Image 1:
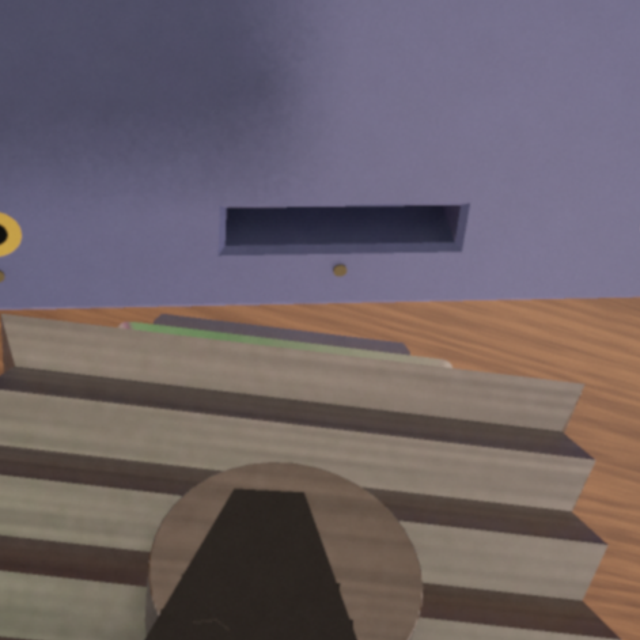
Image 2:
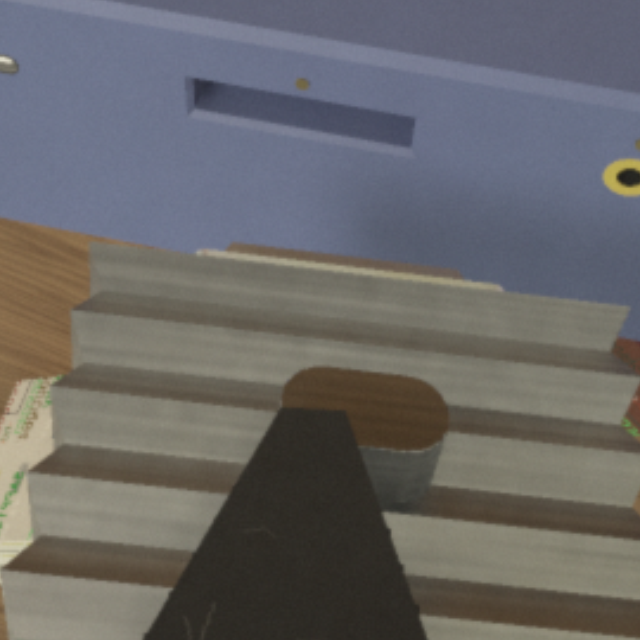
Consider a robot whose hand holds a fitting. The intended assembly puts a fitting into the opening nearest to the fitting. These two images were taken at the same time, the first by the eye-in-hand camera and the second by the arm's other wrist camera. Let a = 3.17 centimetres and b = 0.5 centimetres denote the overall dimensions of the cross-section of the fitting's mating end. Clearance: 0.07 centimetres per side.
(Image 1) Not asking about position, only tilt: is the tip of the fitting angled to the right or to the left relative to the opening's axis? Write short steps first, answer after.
Tip at (280, 341)
20 mm back along its center line: (271, 468)
If it were straight, that would be at (298, 456)
The difference has a component of 29.4 px to the left
At about 8.82 px/mm, that's 29.4 / 8.82 = 3.3 mm
Its back end leans asin(3.3 / 20) = 9° that way, so its tip points to the right
Answer: Right
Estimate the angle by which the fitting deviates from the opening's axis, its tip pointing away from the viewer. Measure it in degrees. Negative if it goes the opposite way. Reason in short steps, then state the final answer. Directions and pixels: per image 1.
Tip at (280, 341)
20 mm back along its center line: (271, 468)
If it were straight, that would be at (298, 456)
The difference has a component of 9.6 px away from the viewer
At about 6.19 px/mm, that's 9.6 / 6.19 = 1.6 mm
Its back end leans asin(1.6 / 20) = 5° that way, so its tip points toward the viewer
Answer: -5
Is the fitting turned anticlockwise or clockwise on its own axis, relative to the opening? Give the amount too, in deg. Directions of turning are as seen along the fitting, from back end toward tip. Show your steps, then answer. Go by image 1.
Across its tip, its midline runs from (160, 326) to (400, 355)
Matched to the opening, that would run from (160, 332) to (401, 350)
So it's rolled about 4° clockwise
Answer: 4° clockwise
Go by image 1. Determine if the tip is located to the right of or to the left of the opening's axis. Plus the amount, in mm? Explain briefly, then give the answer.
Tip at (280, 341), opening at (343, 229)
Gap along the axis ≈ 25.0 mm
Pushed straight in, it lands at (263, 225)
Its miss has a component of 78.2 px to the left
Scale that way ≈ 7.16 px/mm
Offset = 78.2 / 7.16 = 10.9 mm
Answer: 10.9 mm left
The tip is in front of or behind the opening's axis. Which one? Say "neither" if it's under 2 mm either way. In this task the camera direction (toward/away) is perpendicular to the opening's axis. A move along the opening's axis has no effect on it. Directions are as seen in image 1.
In front
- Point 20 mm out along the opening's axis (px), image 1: (364, 319)
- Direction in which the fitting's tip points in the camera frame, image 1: [0.05, -0.70, 0.71]
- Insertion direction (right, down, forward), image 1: [-0.10, -0.62, 0.77]
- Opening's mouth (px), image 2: (301, 117)
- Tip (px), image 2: (343, 268)
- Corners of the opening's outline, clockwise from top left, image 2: (191, 82), (414, 122), (410, 153), (193, 113)
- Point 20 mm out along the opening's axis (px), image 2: (269, 219)
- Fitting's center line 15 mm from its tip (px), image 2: (338, 354)
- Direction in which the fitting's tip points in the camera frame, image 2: [0.05, -0.70, 0.71]
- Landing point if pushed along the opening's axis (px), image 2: (377, 136)
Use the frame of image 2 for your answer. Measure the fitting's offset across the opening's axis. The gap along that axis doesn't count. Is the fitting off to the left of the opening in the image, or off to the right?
It's off to the right.
